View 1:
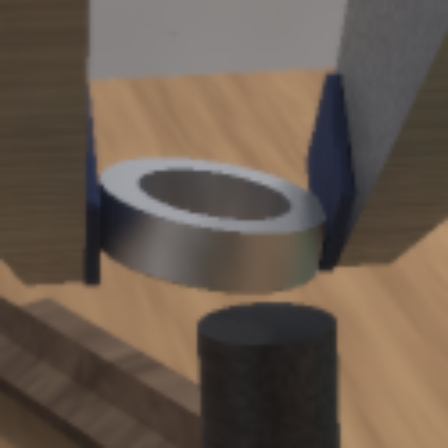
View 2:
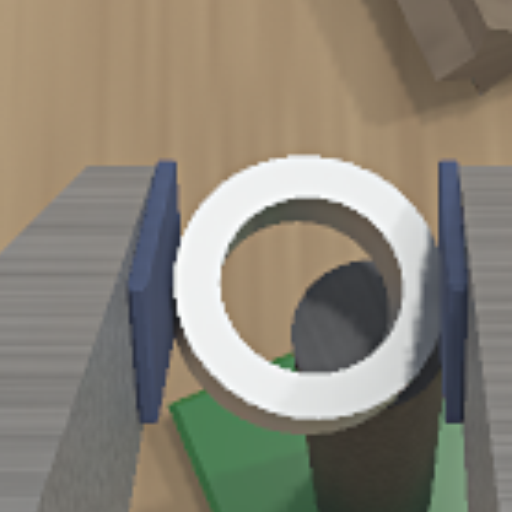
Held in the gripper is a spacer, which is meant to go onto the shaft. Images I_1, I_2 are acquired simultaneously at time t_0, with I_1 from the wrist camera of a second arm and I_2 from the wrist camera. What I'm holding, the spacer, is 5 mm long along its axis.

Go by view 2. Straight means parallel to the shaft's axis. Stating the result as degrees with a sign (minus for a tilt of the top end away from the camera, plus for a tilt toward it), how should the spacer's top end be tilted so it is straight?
-4°

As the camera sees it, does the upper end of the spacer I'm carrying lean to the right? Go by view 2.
Yes

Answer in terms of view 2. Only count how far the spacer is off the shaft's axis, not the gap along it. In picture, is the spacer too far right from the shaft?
No
